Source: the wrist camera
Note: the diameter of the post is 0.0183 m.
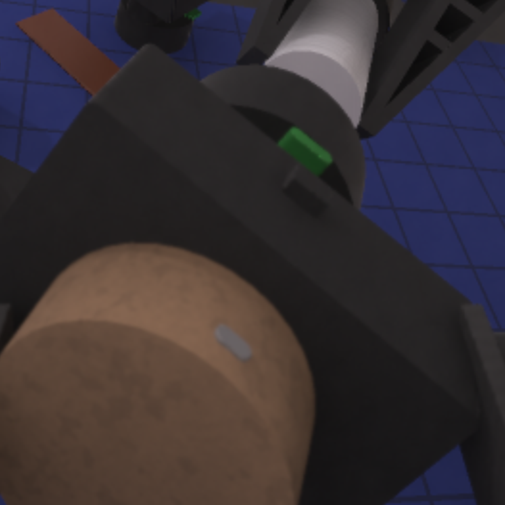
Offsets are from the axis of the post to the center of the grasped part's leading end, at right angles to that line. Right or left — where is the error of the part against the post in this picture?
Left
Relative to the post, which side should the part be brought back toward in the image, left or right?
Right
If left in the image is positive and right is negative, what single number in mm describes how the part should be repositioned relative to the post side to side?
-3.0 mm
